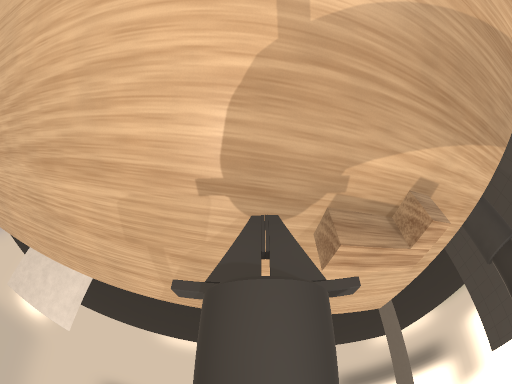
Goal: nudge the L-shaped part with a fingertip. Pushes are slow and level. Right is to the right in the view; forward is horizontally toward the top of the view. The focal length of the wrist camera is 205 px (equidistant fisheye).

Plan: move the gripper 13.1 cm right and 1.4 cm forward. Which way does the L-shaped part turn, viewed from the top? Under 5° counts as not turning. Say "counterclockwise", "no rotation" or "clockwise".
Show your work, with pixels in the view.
The push goes from (264, 219) to (434, 200).
In the view, it goes mostly right.
The center of mass is at (387, 238). Projected to the push's height, it's at (384, 233).
The push's line passes above the center of mass.
Pushing right, above the center of mass, turns it clockwise.
Answer: clockwise
